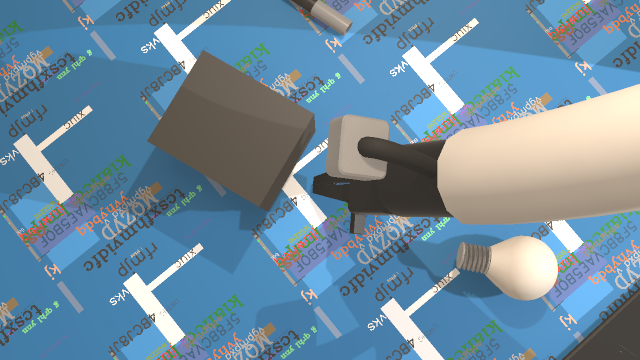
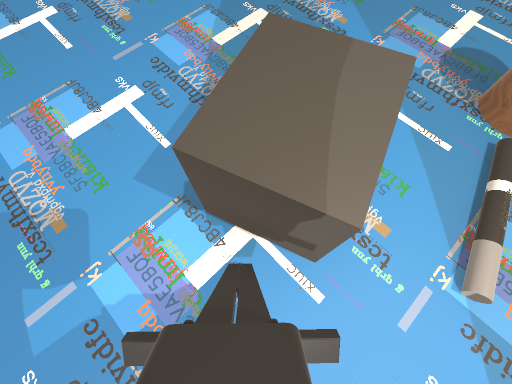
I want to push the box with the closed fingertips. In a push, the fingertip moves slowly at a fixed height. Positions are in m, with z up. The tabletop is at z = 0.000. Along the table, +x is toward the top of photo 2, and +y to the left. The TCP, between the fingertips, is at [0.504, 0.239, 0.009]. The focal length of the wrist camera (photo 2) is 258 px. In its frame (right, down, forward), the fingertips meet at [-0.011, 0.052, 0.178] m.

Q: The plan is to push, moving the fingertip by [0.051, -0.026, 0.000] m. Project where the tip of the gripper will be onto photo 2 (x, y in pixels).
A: [275, 198]

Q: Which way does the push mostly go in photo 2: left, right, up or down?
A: up

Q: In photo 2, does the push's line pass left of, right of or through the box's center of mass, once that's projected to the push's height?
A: Through it

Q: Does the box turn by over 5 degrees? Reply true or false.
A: false

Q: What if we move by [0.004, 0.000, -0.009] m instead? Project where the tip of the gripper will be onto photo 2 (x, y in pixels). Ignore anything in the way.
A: [241, 262]

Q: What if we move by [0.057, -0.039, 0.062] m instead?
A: [306, 146]

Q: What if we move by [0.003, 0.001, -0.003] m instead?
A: [239, 264]

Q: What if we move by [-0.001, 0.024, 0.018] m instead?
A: [200, 265]
